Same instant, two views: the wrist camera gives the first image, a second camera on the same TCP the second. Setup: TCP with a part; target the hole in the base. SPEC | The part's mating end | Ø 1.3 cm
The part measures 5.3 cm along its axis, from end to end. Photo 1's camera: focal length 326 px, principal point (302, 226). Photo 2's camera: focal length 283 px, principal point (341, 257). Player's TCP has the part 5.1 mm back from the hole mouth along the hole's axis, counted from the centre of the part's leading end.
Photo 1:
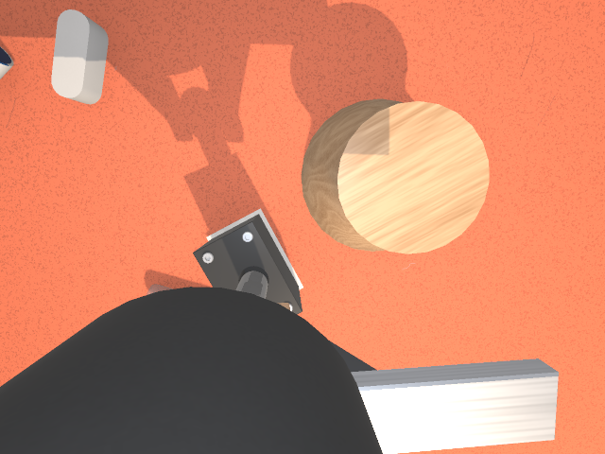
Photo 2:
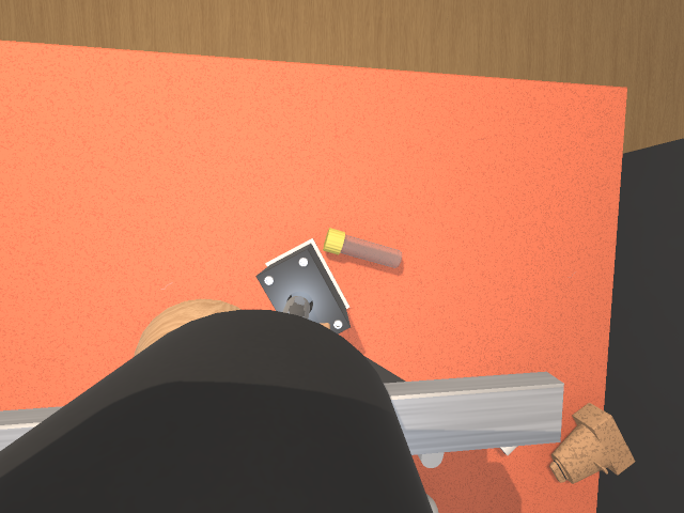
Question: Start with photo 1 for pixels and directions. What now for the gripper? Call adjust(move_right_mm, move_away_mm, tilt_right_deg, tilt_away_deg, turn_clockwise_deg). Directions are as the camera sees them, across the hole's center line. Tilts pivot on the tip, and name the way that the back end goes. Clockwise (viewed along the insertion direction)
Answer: adjust(-0.6, 0.2, 0, 0, 0)
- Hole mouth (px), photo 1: (253, 280)
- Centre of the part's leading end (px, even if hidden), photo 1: (254, 283)
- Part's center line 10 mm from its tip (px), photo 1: (251, 290)
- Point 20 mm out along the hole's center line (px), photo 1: (249, 294)
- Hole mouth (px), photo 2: (299, 304)
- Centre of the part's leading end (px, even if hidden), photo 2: (297, 307)
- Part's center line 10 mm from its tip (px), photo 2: (296, 312)
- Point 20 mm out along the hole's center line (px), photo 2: (296, 316)
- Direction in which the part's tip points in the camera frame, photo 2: [-0.07, -0.12, 0.99]
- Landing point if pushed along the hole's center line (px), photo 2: (298, 304)
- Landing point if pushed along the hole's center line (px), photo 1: (254, 280)
